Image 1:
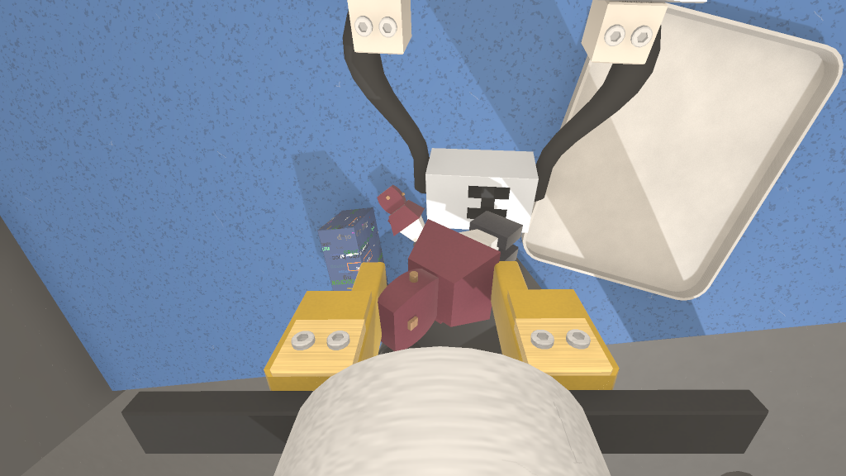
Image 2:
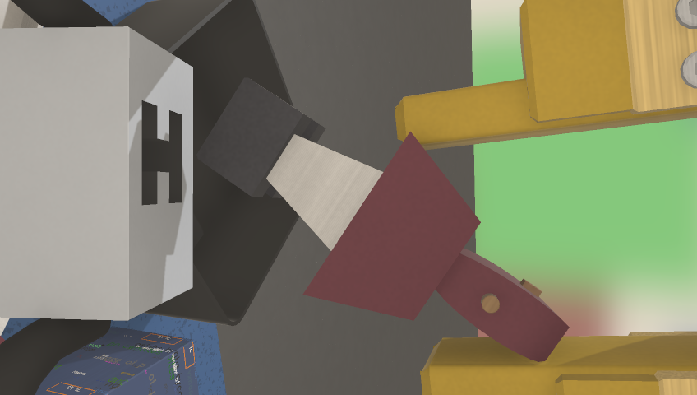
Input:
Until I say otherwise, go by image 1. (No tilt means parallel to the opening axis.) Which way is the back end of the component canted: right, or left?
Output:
It's canted left.
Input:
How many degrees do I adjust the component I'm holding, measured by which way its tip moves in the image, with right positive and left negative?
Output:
-31.8°
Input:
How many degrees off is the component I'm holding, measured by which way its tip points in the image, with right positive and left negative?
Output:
31.8°
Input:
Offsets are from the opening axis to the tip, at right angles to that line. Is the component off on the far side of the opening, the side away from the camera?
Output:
Yes
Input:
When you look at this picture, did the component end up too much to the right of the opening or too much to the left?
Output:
right
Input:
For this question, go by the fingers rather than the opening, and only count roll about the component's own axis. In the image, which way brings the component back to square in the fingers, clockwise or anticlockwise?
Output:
anticlockwise
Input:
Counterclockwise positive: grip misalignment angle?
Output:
-3.4°
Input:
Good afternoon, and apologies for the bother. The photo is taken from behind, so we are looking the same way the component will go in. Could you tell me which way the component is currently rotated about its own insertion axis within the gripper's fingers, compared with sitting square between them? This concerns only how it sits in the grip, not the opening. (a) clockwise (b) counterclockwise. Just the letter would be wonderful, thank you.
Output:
a
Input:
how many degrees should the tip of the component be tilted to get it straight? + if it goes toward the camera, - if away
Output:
+12.1°
